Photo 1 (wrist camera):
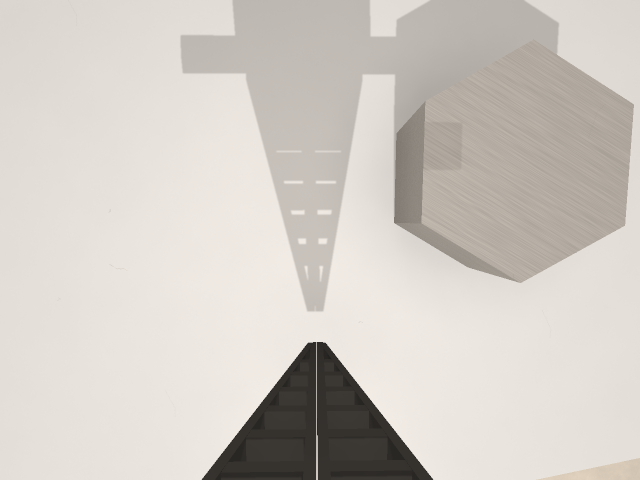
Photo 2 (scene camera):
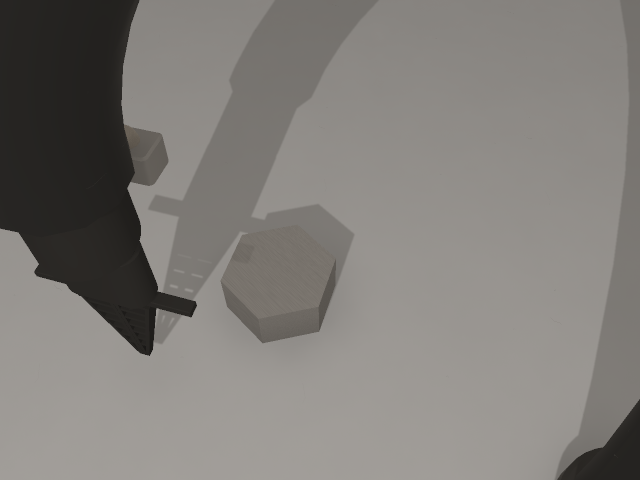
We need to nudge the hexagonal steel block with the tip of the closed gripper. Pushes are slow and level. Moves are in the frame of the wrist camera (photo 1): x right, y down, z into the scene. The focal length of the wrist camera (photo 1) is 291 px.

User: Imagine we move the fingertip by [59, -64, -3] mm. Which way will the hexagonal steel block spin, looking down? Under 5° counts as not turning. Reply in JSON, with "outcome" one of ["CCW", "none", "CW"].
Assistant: {"outcome": "none"}

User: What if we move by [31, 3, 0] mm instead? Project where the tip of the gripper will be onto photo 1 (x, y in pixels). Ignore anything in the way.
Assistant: [382, 355]
